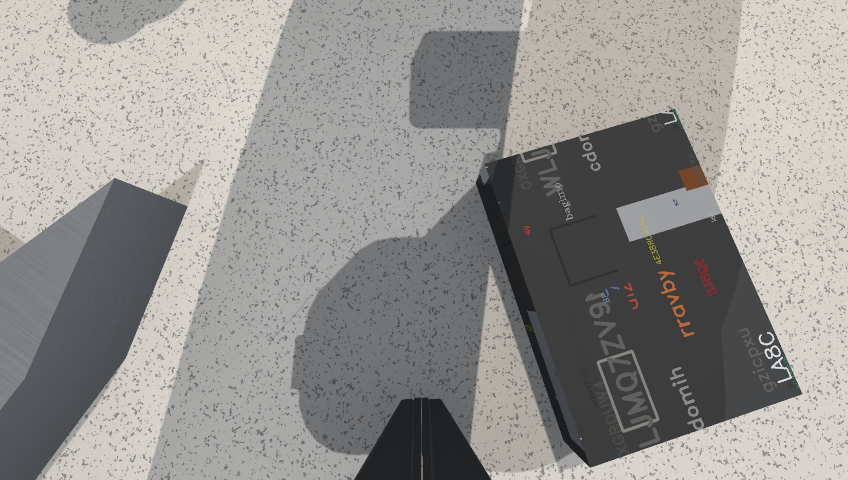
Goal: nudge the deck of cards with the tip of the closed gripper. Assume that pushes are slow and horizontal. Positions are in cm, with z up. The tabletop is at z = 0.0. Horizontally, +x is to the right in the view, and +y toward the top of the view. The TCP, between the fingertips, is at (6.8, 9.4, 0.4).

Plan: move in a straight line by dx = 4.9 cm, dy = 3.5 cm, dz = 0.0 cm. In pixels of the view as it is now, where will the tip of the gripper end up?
(577, 301)

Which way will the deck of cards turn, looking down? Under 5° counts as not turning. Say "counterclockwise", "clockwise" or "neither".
neither
